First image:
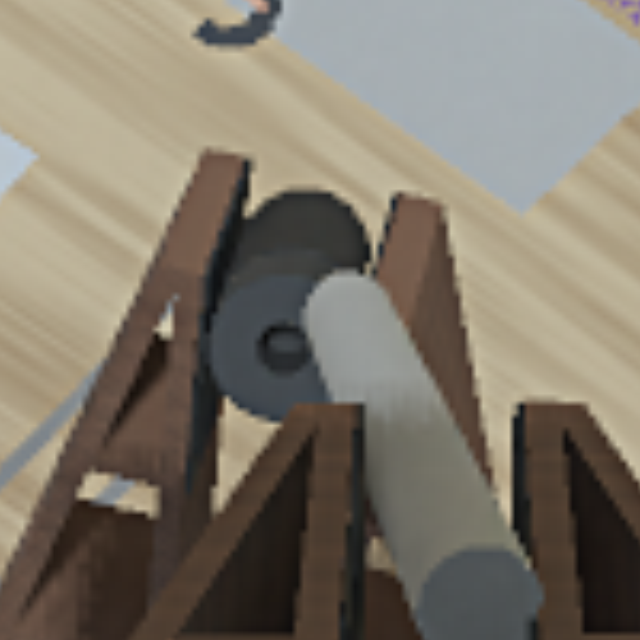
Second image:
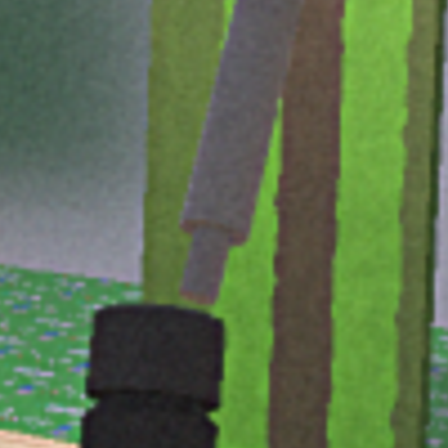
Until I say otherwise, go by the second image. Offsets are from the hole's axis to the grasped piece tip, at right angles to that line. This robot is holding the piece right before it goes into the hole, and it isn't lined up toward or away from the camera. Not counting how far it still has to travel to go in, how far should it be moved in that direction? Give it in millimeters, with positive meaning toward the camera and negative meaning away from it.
+6 mm
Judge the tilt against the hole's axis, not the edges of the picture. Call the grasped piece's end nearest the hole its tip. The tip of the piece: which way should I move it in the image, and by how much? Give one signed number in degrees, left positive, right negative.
-8°
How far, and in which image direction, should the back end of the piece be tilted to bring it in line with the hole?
8° to the left
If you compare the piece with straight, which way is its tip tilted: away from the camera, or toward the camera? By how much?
Toward the camera, 3 degrees
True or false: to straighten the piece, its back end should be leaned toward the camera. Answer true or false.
true
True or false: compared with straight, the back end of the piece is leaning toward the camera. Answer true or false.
false
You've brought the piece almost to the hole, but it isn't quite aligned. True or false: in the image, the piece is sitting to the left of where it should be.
False
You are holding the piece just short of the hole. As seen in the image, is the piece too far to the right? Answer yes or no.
Yes
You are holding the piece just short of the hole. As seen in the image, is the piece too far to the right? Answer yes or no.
Yes
